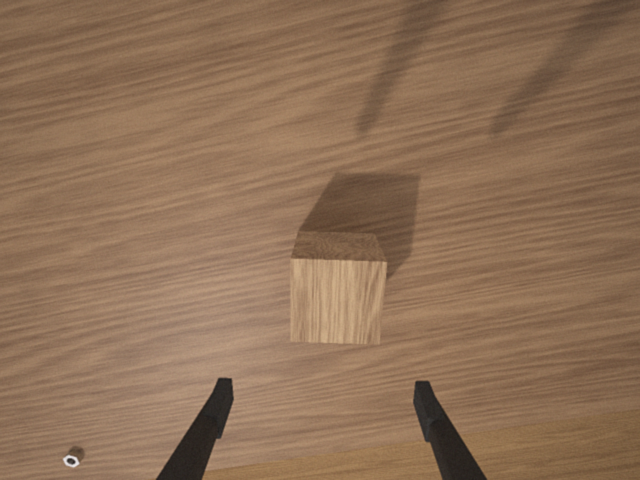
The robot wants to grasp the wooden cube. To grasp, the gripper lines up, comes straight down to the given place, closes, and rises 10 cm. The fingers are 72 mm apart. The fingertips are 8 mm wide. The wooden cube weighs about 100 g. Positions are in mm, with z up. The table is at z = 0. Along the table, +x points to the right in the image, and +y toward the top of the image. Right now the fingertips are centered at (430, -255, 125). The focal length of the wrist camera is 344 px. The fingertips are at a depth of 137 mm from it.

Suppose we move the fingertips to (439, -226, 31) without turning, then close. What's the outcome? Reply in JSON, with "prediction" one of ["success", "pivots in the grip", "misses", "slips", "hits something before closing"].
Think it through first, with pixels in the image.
Open fingertips: (281, 244) and (395, 245)
Their height above the table: 31 mm
Way in: clear.
The fingers overlap it by 24 mm from their tips.
Width at the pads: 54 mm
Once gripped, the pads press on it head-on.
Weight: about 100 g
Center of mass: (335, 283), 27 mm horizontally from the middle of where it's gripped
The pads can hold that.
Answer: {"prediction": "success"}

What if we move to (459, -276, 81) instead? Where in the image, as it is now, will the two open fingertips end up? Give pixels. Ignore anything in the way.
(309, 361) and (443, 363)

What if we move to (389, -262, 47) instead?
(200, 306) and (315, 308)
